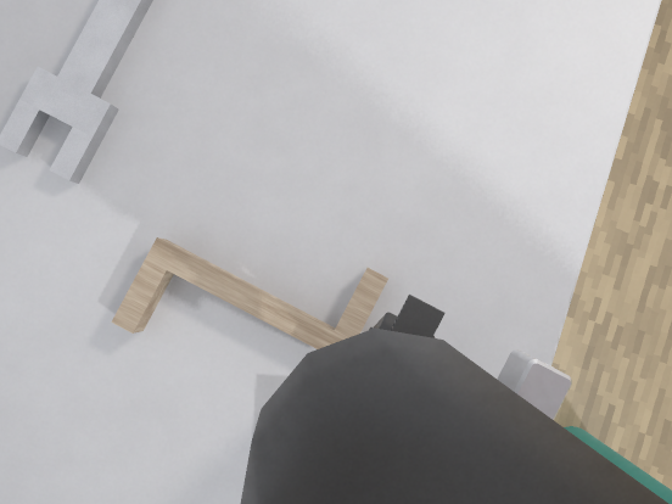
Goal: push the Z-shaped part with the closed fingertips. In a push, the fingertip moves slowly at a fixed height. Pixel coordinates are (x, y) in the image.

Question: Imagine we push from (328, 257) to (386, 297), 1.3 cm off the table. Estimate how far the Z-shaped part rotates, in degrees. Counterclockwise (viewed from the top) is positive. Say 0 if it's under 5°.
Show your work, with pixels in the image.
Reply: In the image, it goes mostly right.
The center of mass is at (252, 299).
The push's line passes above the center of mass.
Pushing right, above the center of mass, turns it clockwise.
Answer: -9
